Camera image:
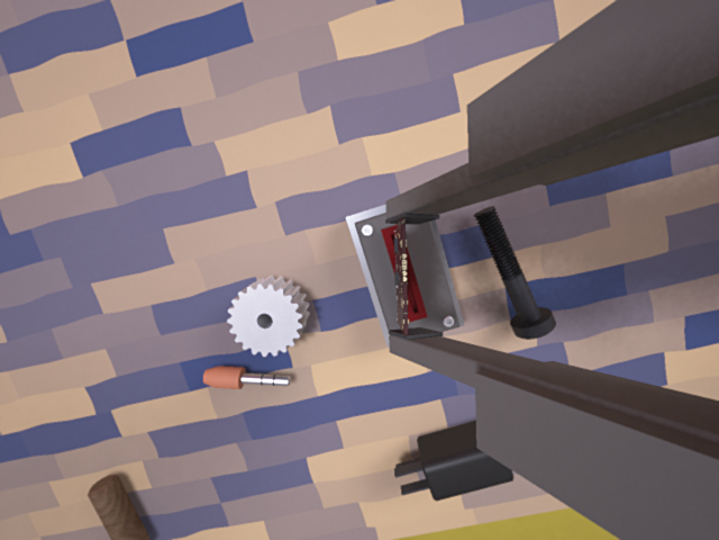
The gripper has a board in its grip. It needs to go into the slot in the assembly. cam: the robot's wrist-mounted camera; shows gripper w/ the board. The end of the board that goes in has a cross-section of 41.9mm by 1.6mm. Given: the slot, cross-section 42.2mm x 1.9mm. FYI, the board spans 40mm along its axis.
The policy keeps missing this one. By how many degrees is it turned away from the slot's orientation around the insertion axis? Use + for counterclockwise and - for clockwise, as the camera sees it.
-16°
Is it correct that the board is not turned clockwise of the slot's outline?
No
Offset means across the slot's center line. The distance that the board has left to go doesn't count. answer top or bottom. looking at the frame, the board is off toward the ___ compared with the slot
top
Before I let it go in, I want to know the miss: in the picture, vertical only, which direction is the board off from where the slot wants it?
Up
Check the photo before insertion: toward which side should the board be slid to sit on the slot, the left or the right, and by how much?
The right, 4.7 mm
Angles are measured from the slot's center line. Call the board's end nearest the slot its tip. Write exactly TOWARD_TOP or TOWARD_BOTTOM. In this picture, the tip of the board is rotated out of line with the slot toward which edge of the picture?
TOWARD_BOTTOM
